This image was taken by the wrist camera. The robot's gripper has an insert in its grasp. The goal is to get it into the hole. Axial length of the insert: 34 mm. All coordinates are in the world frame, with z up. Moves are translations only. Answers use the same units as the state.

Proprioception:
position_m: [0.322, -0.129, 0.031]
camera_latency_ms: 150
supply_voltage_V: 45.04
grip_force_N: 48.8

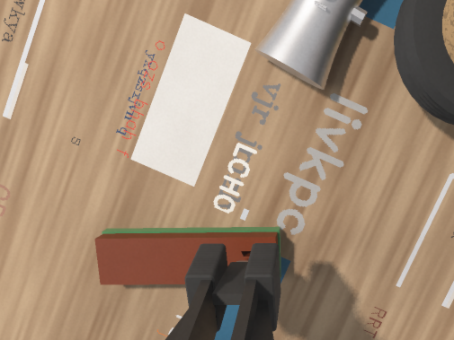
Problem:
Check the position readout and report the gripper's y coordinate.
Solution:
-0.129 m
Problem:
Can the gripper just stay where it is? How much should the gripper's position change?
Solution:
[0.000, 0.000, 0.000]
